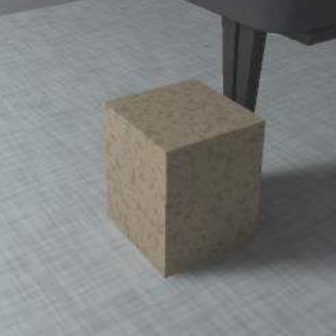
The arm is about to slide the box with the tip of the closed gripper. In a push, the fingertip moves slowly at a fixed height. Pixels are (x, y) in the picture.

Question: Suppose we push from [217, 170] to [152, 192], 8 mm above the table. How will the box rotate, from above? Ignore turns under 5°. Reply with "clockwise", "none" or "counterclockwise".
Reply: counterclockwise
